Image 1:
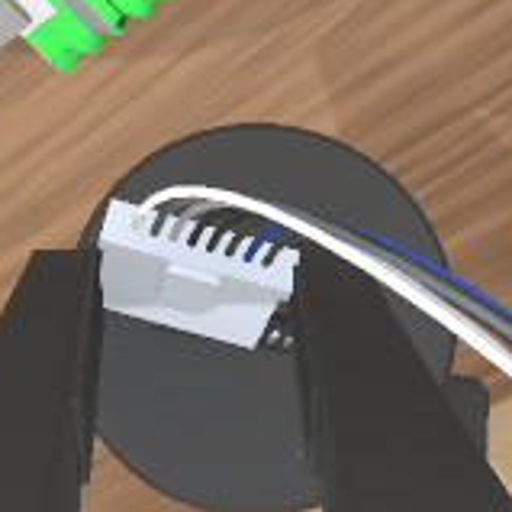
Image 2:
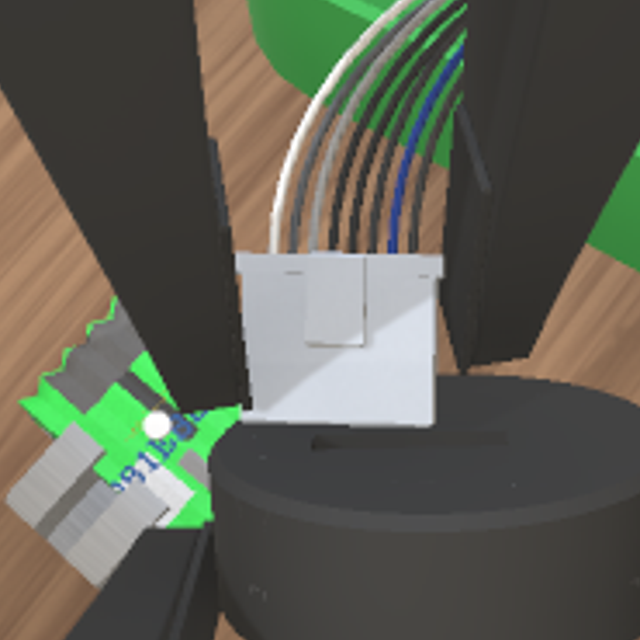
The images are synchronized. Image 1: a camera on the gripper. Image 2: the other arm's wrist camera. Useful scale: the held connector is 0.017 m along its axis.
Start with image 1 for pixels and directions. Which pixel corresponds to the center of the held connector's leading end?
(177, 310)
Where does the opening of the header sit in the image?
(235, 324)
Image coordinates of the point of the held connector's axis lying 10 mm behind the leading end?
(190, 273)
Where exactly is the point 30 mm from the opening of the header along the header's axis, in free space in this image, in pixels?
(268, 274)
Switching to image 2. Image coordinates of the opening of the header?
(409, 440)
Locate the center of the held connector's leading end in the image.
(338, 424)
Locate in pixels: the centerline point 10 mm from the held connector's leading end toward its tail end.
(340, 322)
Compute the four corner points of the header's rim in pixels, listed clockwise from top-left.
(314, 434), (505, 430), (508, 445), (310, 449)
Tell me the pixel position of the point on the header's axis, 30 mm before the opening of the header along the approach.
(400, 134)
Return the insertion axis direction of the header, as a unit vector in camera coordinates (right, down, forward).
[0.02, 0.96, 0.28]
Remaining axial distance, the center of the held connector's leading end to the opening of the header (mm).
1.8 mm
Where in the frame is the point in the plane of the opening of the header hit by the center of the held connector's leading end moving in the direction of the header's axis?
(338, 441)
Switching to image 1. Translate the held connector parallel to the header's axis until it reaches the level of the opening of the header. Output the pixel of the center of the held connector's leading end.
(176, 313)
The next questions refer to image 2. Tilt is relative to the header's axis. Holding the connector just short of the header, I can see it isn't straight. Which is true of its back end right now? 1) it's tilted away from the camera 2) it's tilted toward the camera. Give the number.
1
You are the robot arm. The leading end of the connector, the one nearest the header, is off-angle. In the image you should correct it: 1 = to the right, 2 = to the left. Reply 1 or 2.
1
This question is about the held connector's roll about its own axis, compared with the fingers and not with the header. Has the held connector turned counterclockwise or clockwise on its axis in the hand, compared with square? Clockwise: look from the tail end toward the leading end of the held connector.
clockwise
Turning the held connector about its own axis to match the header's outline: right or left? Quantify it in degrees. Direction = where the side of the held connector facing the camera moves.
5° right
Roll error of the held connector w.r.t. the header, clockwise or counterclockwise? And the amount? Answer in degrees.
5° clockwise
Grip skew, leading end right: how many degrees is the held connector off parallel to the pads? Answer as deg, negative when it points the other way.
-10
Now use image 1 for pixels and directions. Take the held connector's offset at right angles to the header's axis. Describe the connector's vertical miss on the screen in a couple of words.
Too far up
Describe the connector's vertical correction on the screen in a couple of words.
Move it down
